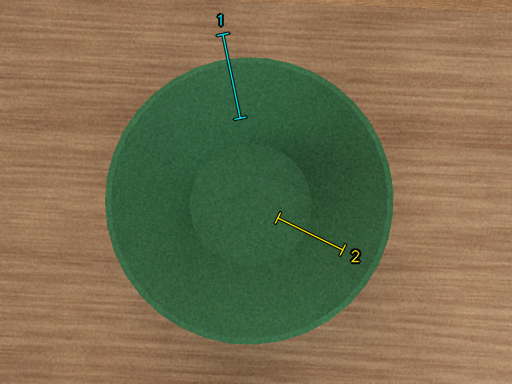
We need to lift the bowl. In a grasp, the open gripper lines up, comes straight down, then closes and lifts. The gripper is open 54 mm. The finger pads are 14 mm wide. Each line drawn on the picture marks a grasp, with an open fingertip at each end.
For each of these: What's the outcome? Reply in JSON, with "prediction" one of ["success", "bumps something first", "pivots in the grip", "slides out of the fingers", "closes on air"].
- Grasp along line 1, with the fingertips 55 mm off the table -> {"prediction": "pivots in the grip"}
